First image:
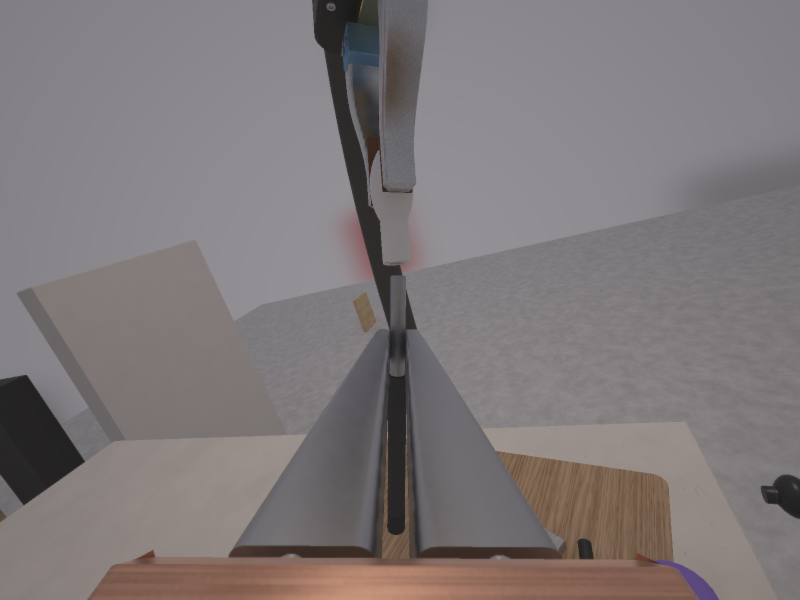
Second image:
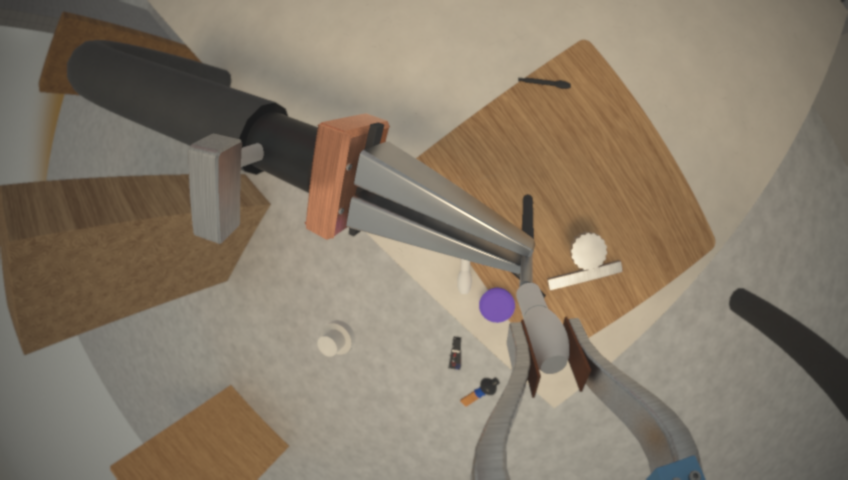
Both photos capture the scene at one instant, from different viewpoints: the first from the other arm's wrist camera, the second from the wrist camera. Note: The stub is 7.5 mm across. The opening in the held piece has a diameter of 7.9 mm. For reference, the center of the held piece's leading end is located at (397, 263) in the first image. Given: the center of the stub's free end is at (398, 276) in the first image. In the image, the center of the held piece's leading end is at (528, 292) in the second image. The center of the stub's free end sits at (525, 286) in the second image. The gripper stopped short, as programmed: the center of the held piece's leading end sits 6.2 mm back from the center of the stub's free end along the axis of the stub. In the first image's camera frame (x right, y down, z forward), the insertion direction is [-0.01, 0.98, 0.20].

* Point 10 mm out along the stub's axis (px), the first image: (398, 255)
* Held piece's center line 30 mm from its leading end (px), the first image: (392, 202)
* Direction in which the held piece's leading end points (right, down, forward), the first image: [0.07, 1.00, -0.04]
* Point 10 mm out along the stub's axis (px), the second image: (525, 296)
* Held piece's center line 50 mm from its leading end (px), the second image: (551, 357)
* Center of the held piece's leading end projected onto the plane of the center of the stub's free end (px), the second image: (528, 286)
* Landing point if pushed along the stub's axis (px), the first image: (396, 276)
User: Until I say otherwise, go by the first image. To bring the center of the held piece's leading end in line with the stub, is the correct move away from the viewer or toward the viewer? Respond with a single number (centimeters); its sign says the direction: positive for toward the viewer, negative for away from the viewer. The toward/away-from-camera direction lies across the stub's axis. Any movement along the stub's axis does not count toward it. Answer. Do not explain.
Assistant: +0.13
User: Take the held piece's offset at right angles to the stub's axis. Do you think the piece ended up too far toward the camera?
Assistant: No
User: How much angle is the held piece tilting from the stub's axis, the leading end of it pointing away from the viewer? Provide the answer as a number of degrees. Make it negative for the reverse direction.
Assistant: -14
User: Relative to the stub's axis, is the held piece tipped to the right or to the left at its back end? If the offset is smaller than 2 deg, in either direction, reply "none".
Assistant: Left
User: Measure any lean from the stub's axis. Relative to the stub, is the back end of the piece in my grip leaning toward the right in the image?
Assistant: No
